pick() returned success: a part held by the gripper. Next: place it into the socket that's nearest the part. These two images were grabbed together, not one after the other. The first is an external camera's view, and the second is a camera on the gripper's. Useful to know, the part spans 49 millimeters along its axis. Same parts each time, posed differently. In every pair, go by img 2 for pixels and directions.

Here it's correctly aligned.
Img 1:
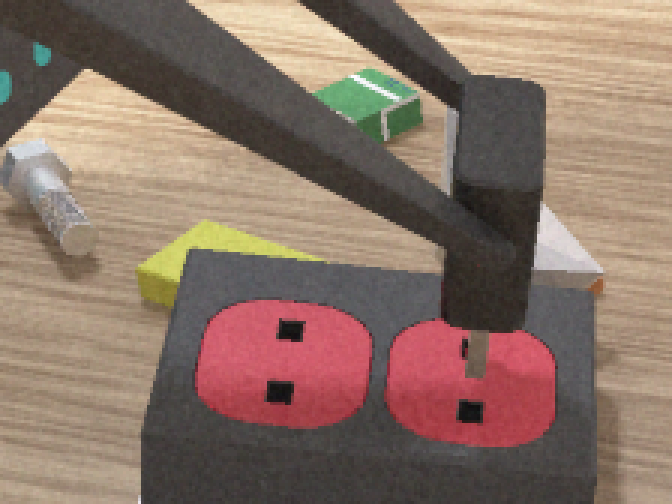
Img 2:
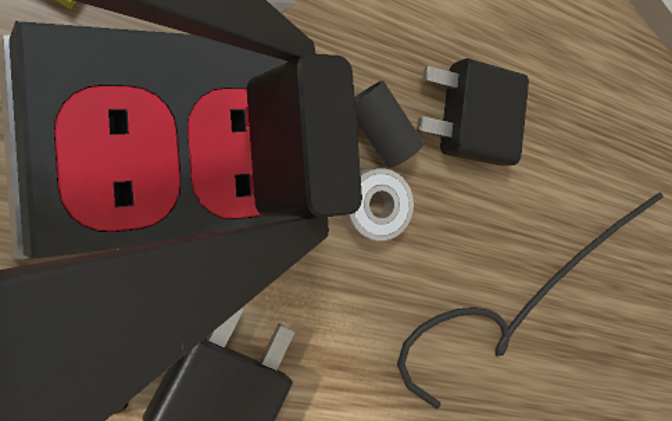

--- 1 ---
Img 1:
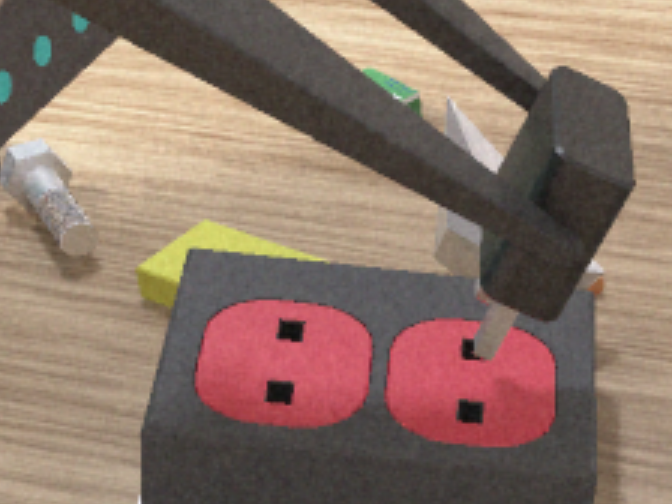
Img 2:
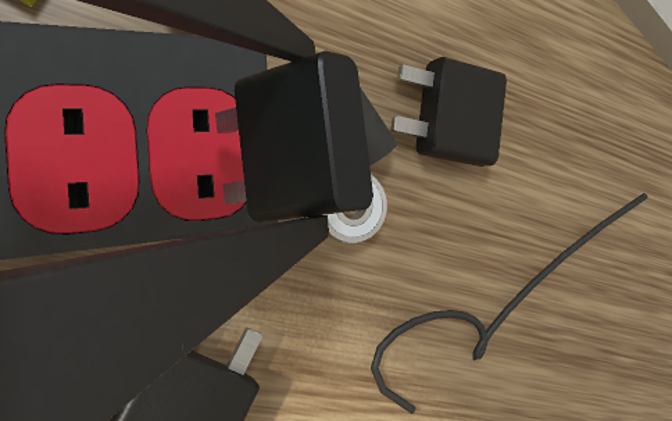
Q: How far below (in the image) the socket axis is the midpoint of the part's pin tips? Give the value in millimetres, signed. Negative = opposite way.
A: 3.0
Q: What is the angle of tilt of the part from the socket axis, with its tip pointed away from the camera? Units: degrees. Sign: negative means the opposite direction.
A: -20.3
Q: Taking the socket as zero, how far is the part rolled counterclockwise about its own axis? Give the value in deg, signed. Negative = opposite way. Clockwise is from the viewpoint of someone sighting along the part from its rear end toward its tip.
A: 0.0
